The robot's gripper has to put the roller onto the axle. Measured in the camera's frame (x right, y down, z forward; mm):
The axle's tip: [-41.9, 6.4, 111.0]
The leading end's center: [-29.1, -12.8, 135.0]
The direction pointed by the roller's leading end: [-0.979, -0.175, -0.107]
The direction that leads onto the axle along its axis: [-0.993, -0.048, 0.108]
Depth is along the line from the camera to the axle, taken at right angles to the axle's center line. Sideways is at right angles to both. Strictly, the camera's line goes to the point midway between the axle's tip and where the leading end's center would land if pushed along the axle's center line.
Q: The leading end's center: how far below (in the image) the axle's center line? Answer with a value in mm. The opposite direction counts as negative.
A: -19.4
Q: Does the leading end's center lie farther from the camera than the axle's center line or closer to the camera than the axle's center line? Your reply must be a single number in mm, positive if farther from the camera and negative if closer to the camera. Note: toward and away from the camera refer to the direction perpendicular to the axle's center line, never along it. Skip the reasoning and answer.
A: 25.4
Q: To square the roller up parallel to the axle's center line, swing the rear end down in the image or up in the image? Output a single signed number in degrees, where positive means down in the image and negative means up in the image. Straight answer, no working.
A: -7
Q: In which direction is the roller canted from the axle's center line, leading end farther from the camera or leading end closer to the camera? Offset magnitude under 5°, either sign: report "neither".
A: Closer
